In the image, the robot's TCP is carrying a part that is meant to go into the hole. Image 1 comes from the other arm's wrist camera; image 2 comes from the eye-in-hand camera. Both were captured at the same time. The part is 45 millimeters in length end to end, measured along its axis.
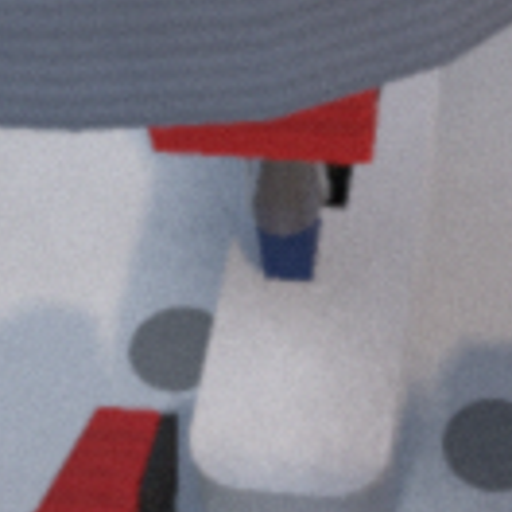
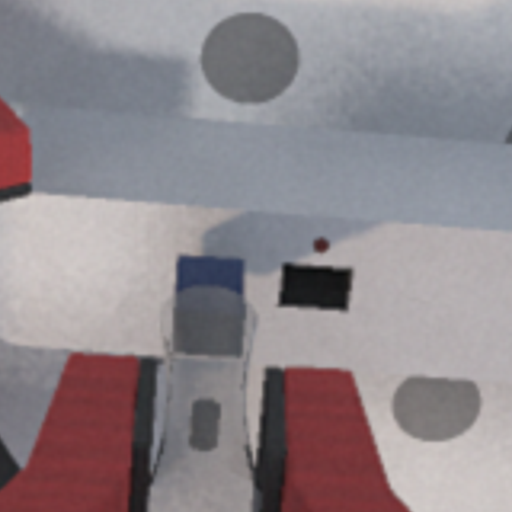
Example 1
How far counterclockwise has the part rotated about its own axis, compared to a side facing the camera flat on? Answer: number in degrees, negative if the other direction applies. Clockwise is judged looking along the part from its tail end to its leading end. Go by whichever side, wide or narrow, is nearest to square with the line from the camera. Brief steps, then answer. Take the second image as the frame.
Across its leading end, its midline runs from [175, 273] to [242, 277]
Square to the camera, that would run from [175, 275] to [242, 276]
So it's rolled about 3° clockwise
Final answer: -3
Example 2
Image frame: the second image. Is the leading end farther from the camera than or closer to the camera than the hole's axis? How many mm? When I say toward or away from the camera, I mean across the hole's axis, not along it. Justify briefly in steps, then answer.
The second image: leading end at [209, 275], hole at [315, 287]
The first image: leading end at [293, 253], hole at [326, 178]
Let g be the gap along the axis, d the offset away from the second image's camera, and s the offset to the right in the second image
s ≈ -12.7 mm
In the second image it looks -2.5 mm out along the axis: 0.5 g + 0.86 d + 0.06 s = -2.5
In the first image it looks -8.2 mm out along the axis: 0.63 g - 0.04 d + 0.78 s = -8.2
Solving: g = 2.5 mm, d = -3.5 mm
Final answer: 3.5 mm closer
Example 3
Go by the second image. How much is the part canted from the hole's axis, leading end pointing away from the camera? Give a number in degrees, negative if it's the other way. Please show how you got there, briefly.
If it were straight, the part would be seen about 30° from end-on
It's seen about 28° from end-on
Its tail end leans 30 - 28 = 2° closer to the camera, so its leading end points farther from the camera
Final answer: 2
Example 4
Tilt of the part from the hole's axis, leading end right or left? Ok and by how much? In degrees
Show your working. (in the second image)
Leading end at [209, 275]
30 mm back along its center line: [206, 416]
If it were straight, that would be at [204, 422]
The difference has a component of 1.7 px right
At about 9.88 px/mm, that's 1.7 / 9.88 = 0.2 mm
Its tail end leans asin(0.2 / 30) = 0° that way
Final answer: 0 degrees
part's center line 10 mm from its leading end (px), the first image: [286, 198]
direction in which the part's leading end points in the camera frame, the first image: [0.00, 0.62, 0.78]
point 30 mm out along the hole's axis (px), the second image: [329, 433]
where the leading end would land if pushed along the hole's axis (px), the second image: [209, 265]
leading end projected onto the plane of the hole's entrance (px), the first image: [294, 266]
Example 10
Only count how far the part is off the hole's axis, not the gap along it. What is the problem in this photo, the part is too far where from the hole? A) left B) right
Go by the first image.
A
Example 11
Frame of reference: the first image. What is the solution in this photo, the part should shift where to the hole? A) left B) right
B
